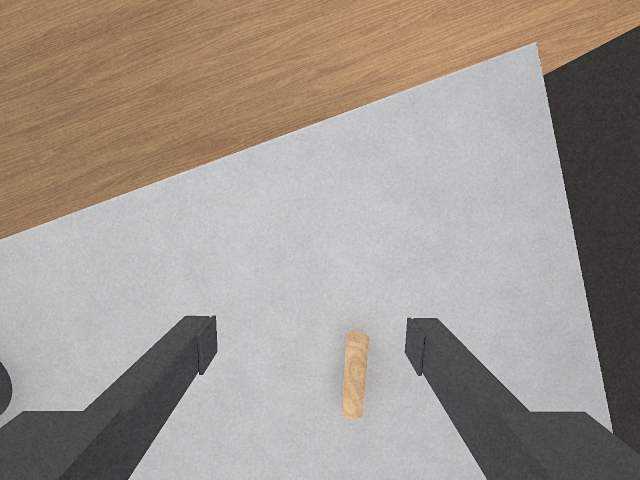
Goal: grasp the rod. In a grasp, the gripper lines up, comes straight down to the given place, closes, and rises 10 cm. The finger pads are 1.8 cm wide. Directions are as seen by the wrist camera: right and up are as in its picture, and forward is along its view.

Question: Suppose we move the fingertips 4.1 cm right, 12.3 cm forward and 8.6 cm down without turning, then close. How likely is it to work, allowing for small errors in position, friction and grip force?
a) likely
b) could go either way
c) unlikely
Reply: b
